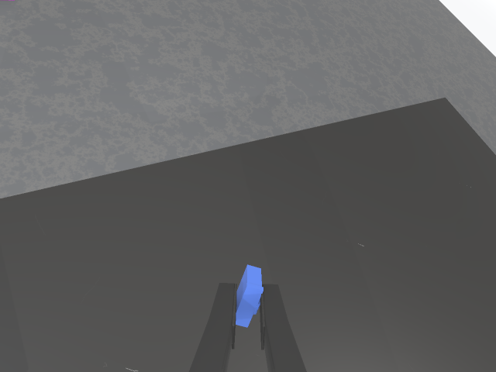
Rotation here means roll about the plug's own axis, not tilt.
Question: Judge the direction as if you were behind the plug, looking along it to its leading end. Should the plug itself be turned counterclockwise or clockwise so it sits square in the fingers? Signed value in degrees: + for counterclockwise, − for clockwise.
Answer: 16.7

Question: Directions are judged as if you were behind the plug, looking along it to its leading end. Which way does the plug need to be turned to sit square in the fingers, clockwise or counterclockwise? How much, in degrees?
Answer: 16.7° counterclockwise

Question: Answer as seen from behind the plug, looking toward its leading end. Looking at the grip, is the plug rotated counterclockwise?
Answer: No

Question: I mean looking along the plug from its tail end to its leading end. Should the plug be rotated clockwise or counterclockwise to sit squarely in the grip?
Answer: Counterclockwise
